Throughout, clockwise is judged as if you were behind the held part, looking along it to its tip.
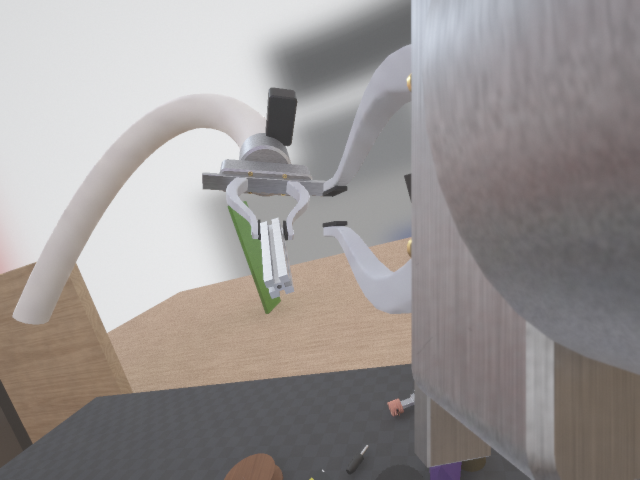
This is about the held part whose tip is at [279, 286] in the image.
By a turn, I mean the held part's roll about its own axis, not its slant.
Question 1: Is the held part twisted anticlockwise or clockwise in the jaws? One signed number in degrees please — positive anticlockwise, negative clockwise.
-23
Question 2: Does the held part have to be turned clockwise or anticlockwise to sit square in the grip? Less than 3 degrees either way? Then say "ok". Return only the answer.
Anticlockwise
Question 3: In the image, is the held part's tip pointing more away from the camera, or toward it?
Toward
